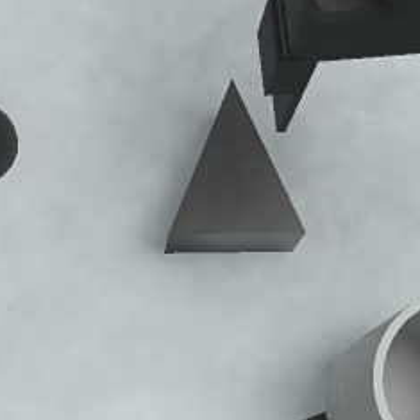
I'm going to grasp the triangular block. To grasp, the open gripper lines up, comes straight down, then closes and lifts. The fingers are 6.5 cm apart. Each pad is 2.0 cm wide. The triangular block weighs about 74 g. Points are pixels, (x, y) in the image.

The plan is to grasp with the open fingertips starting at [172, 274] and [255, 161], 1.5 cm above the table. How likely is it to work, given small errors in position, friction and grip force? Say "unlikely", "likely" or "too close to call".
unlikely
